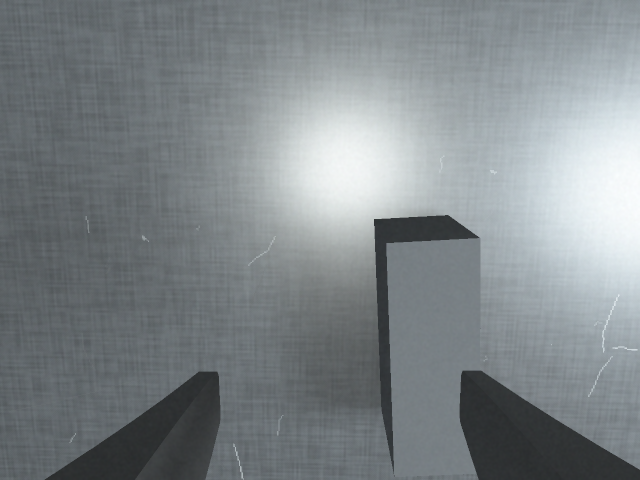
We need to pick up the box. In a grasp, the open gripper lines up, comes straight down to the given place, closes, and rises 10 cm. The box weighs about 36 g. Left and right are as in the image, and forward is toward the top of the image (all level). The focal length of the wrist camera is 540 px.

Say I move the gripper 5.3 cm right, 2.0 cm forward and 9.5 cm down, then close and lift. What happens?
A finger hits the box on the way in.
